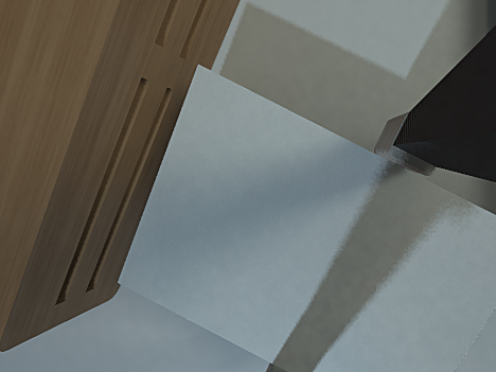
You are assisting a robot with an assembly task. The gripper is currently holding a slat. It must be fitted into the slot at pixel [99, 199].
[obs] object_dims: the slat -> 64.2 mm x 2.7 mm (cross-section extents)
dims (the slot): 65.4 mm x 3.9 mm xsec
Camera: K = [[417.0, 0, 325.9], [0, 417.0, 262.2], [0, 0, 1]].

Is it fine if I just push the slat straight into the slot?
Not yet. Shift the slat 11.8 mm toward the bottom of the picture and 4.8 mm nearer to the camera. Then slide it straight in.
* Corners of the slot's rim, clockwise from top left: (141, 77), (150, 80), (65, 301), (54, 305)
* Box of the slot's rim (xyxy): [54, 77, 150, 305]
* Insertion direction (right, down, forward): [-0.87, -0.49, 0.00]
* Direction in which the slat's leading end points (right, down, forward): [-0.89, -0.46, 0.02]
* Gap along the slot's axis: 8.0 mm
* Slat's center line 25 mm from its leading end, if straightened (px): (237, 225)
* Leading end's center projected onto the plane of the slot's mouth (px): (131, 166)
